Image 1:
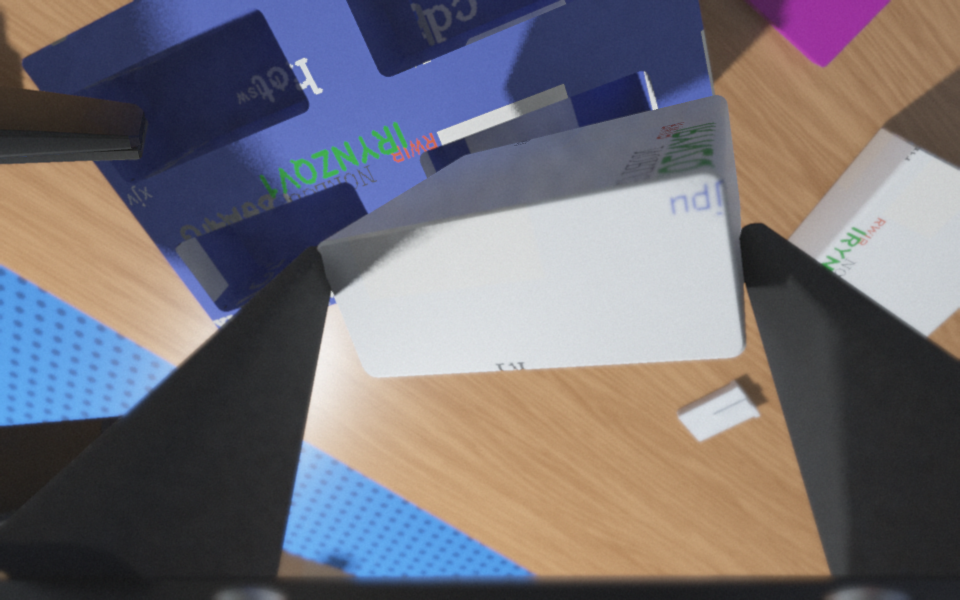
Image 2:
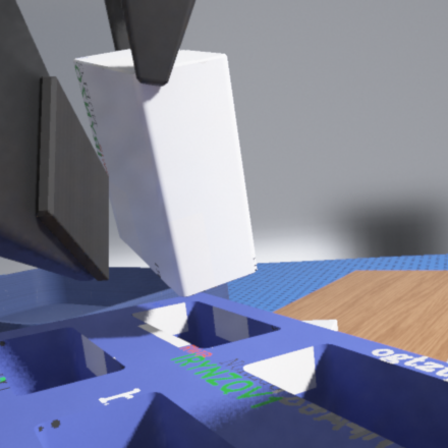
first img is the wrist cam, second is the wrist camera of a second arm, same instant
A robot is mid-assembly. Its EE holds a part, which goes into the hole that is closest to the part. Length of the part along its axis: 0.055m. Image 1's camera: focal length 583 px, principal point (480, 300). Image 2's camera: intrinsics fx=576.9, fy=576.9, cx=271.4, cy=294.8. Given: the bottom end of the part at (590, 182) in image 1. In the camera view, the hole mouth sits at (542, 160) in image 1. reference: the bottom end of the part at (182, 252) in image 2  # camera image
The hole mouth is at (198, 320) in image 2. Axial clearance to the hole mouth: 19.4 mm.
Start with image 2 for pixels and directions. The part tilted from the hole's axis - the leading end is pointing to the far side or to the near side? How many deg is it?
far side, 17 degrees
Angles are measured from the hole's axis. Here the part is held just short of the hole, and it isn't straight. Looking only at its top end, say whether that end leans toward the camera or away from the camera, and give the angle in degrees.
Toward the camera, 17°
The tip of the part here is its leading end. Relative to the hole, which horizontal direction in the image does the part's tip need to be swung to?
Left
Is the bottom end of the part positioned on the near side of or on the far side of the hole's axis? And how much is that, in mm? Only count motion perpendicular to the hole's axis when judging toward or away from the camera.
far side, 9.5 mm
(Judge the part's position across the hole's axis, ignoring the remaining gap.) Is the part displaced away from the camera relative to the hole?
Yes
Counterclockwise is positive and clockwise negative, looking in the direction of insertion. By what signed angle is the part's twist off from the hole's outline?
-3°
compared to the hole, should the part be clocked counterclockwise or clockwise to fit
counterclockwise
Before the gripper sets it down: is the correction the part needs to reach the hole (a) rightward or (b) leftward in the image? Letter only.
a
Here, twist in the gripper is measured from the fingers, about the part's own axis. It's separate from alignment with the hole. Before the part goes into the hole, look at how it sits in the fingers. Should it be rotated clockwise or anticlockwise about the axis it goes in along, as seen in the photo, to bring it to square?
It should be rotated clockwise.
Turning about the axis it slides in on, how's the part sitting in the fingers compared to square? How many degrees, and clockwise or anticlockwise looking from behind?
12 degrees anticlockwise
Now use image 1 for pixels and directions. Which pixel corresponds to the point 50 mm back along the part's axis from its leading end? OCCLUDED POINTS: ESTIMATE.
(518, 279)
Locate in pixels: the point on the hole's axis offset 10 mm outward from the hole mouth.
(543, 175)
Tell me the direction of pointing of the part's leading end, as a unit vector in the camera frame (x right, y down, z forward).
[0.36, -0.43, 0.83]
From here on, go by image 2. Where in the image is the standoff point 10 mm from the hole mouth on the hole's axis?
(194, 287)
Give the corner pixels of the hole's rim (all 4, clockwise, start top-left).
(128, 314), (196, 300), (284, 328), (202, 349)
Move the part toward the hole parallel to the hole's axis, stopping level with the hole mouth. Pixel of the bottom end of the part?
(189, 314)
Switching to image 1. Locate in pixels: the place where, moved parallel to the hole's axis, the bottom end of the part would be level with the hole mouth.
(583, 152)
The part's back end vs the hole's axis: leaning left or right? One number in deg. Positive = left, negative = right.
+15
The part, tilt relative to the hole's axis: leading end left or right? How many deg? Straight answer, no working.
right, 15 degrees
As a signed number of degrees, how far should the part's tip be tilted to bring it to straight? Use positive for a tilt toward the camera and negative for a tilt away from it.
+8°
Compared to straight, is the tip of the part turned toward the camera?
No
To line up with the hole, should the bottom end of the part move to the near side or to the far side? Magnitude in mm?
far side, 0.1 mm
